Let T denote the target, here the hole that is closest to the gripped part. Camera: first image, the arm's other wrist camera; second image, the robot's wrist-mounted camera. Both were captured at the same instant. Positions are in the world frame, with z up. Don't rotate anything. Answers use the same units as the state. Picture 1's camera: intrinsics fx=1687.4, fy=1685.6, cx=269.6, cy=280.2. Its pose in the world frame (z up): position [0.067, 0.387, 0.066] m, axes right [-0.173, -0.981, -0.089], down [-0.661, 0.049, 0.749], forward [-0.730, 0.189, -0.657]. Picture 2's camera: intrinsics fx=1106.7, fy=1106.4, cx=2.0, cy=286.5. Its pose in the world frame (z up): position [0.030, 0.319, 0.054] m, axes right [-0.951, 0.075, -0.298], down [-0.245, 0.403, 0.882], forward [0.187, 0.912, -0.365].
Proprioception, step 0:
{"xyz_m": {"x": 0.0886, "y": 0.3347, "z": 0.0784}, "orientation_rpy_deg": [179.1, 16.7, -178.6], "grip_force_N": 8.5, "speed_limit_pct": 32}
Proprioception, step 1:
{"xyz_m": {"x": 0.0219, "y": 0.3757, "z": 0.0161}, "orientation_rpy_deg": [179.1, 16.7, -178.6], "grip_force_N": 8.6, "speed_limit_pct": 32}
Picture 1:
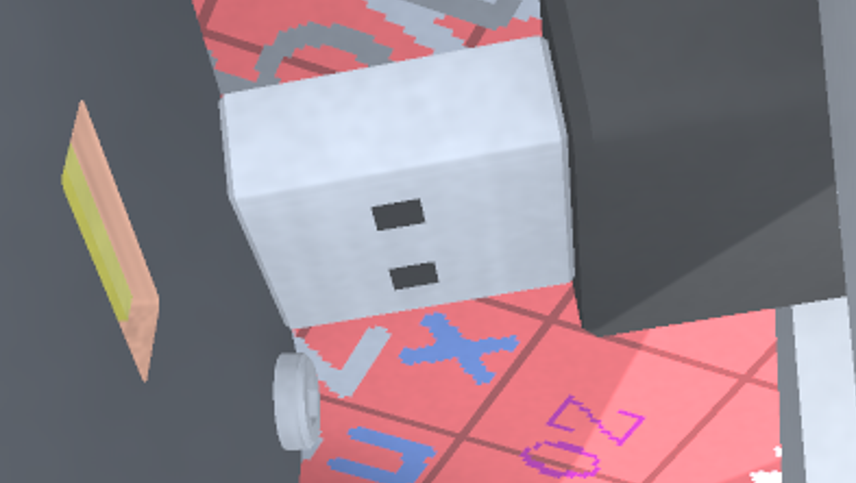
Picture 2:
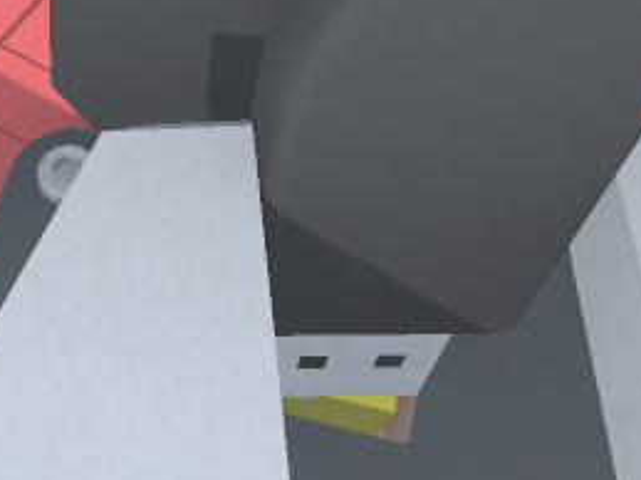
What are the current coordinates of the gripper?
{"x": 0.0219, "y": 0.3757, "z": 0.0161}

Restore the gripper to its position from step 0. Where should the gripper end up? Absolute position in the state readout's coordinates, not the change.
{"x": 0.0886, "y": 0.3347, "z": 0.0784}

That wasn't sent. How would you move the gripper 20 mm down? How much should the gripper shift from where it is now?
{"x": 0.0000, "y": 0.0000, "z": -0.0200}

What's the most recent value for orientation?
[179.1, 16.7, -178.6]

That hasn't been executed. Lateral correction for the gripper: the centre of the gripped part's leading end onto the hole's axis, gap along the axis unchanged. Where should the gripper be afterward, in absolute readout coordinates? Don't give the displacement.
{"x": 0.0207, "y": 0.3757, "z": 0.0158}
